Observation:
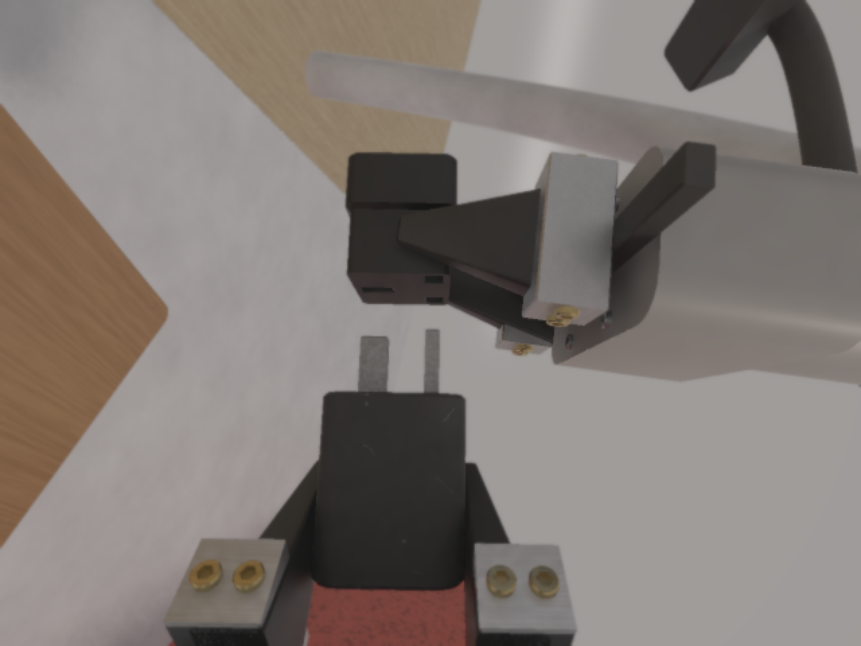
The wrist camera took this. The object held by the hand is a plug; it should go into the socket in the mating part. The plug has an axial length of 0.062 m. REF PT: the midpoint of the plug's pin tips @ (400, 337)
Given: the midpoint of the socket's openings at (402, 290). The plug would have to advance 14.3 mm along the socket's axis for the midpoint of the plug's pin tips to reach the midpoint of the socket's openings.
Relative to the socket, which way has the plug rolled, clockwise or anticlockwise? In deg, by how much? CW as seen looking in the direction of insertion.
0°
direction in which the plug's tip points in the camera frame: [0.02, -0.98, 0.21]
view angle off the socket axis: 74°
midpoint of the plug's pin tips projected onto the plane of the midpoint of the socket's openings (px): (402, 290)
